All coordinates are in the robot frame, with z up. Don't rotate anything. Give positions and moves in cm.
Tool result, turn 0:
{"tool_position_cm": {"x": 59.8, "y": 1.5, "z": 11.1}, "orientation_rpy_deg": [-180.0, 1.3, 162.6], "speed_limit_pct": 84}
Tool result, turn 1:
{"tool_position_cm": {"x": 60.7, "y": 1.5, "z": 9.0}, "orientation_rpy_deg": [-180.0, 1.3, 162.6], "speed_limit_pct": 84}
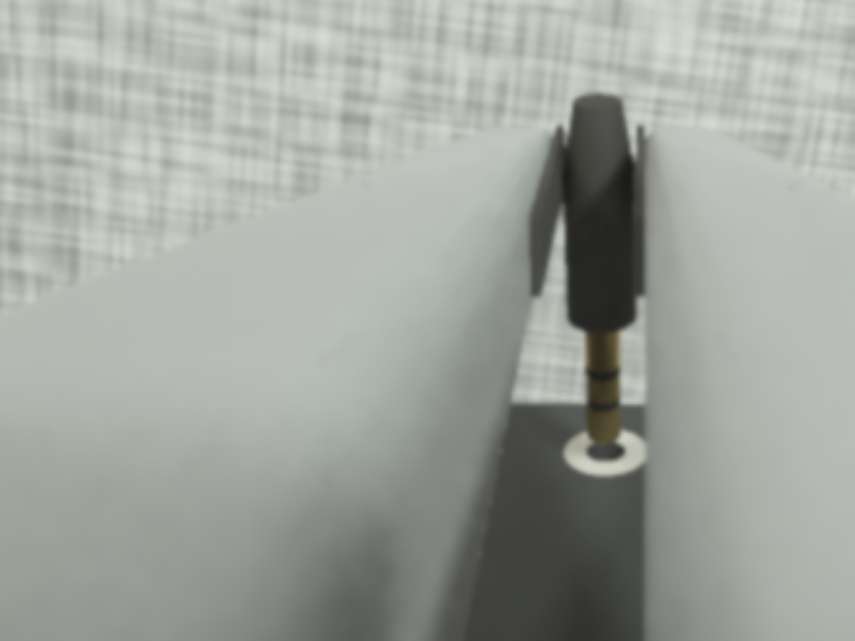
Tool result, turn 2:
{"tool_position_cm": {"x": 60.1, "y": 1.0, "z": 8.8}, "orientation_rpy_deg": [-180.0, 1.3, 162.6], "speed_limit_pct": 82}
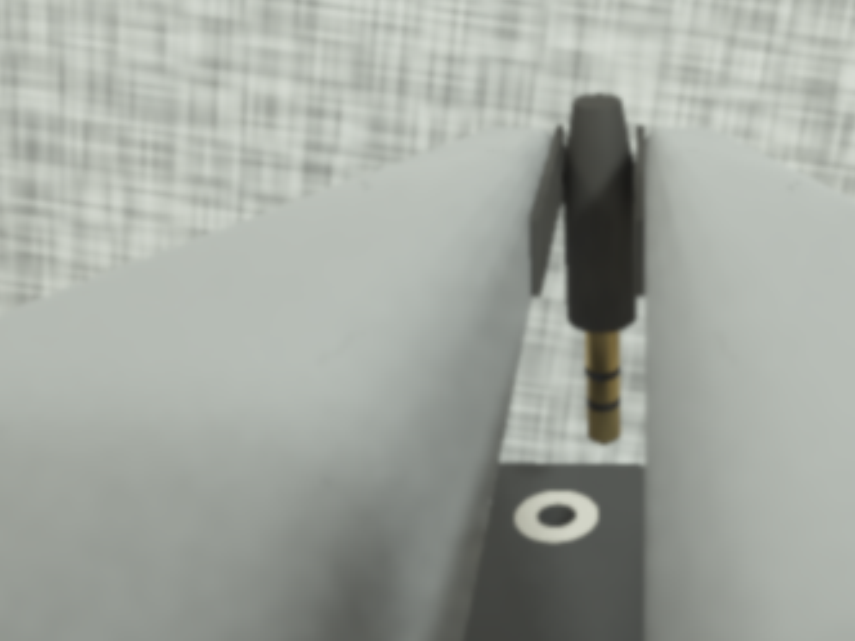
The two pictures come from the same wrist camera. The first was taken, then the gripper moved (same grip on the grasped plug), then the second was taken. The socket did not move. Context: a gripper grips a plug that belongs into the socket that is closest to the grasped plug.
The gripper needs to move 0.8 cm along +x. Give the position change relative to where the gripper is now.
{"x": 0.8, "y": 0.0, "z": 0.0}
